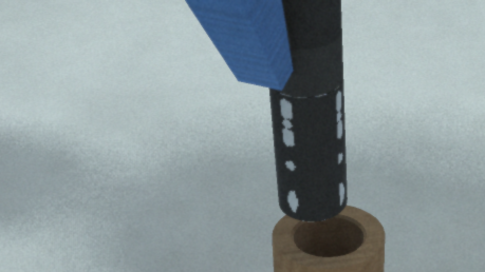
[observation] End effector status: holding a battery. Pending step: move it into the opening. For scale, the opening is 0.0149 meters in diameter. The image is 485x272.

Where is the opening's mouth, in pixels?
[328, 234]
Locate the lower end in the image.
[313, 202]
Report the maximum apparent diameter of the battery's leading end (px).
69 px
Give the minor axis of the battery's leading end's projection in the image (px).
41 px
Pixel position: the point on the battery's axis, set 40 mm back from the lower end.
[303, 28]
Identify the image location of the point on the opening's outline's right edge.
[363, 234]
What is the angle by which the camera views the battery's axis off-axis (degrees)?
53°
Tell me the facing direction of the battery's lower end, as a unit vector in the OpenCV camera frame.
[0.00, 0.75, 0.66]
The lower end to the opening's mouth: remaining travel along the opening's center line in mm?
7.4 mm
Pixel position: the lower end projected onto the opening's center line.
[328, 205]
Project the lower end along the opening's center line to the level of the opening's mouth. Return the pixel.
[313, 231]
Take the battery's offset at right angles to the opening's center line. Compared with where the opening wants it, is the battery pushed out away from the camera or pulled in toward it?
Pushed out
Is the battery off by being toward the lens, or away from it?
Away from the lens, 1.4 mm.
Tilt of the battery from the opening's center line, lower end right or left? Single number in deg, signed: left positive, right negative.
-2
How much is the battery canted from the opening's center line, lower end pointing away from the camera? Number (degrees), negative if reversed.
3
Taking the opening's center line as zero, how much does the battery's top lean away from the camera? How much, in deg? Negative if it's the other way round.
-3
